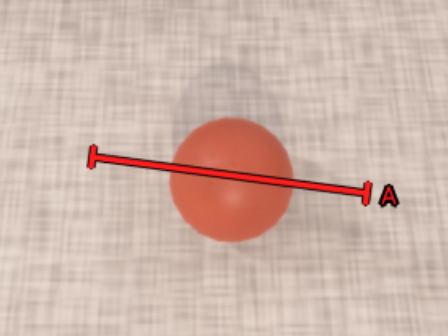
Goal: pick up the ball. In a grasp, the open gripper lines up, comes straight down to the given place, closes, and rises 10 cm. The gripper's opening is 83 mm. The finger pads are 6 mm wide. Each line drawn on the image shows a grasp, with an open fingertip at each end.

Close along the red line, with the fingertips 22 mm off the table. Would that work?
Yes.
